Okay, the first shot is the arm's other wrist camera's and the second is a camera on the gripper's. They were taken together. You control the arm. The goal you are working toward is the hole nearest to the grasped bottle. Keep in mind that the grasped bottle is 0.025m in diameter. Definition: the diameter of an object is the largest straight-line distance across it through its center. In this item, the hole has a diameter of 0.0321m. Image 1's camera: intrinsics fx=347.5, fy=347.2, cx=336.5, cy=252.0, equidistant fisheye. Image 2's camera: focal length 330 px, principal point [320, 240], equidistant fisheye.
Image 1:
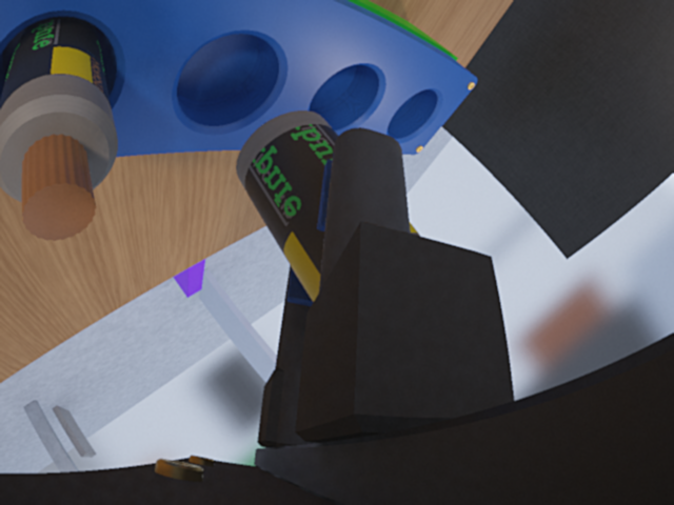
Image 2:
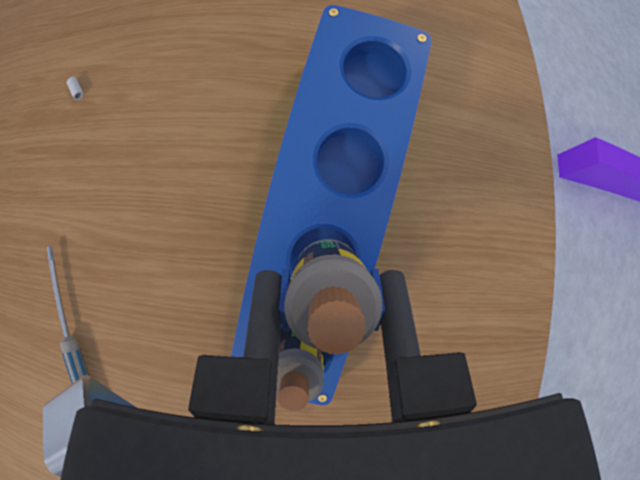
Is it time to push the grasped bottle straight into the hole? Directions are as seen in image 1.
Yes. It's lined up and straight, so slide it straight in.
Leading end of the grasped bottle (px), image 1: [280, 147]
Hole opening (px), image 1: [232, 86]
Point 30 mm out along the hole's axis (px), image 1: [278, 150]
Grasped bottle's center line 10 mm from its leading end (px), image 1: [300, 175]
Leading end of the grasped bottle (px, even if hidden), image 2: [327, 270]
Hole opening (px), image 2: [323, 261]
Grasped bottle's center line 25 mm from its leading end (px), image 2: [330, 287]
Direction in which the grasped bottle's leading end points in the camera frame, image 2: [-0.01, -0.12, 0.99]
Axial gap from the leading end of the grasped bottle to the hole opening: 28 mm
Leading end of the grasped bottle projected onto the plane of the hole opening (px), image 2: [325, 258]
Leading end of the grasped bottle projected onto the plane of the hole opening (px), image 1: [237, 88]

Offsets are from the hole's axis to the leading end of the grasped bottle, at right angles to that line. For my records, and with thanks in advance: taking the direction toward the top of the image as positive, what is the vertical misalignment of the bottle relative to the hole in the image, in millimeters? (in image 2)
+2 mm

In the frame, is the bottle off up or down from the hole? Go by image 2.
up
